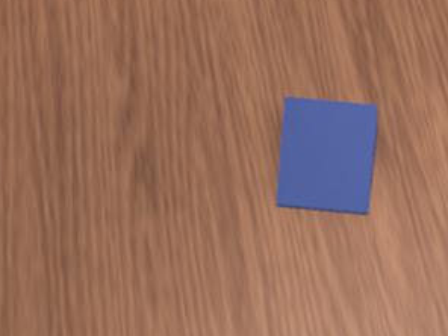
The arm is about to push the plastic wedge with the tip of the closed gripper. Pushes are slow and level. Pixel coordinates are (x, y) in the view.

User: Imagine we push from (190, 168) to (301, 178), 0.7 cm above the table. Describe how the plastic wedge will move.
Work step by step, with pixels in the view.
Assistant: In the view, it goes mostly right.
The center of mass is at (328, 148). Projected to the push's height, it's at (329, 152).
The push's line passes below the center of mass.
Pushing right, below the center of mass, turns it counterclockwise.
Answer: It slides, and turns counterclockwise by about 20° (seen from above).
